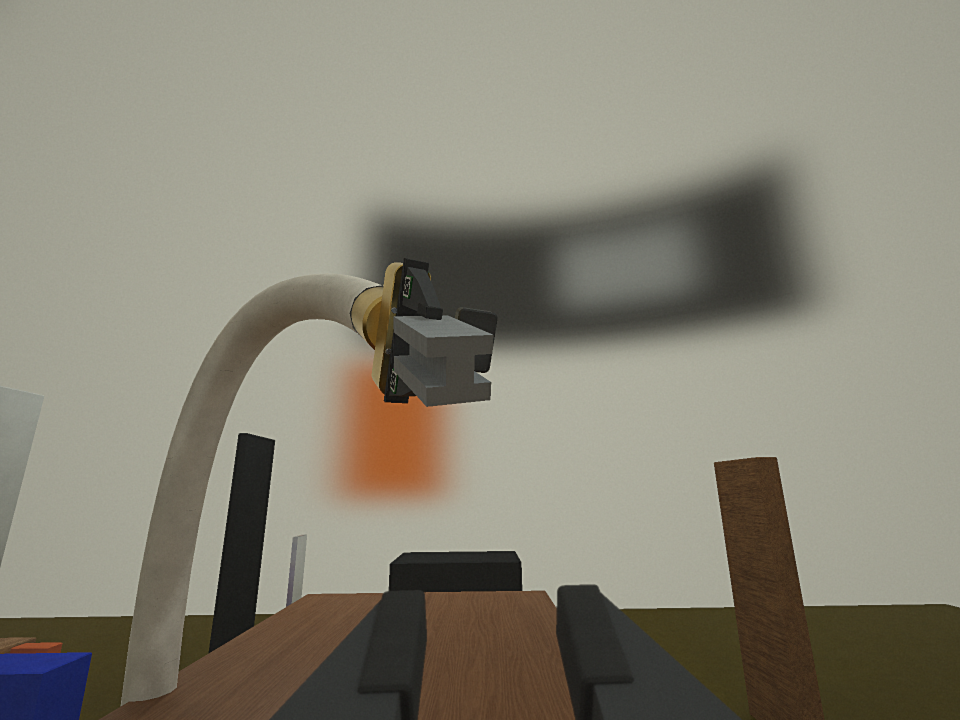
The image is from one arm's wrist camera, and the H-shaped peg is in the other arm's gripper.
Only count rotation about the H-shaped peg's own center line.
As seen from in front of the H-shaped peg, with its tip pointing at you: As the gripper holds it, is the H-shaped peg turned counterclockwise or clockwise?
Counterclockwise

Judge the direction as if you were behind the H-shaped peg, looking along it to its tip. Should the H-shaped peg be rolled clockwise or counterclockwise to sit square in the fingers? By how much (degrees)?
8.6 deg counterclockwise

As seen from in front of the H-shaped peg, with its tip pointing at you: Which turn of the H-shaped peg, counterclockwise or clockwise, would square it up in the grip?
Clockwise
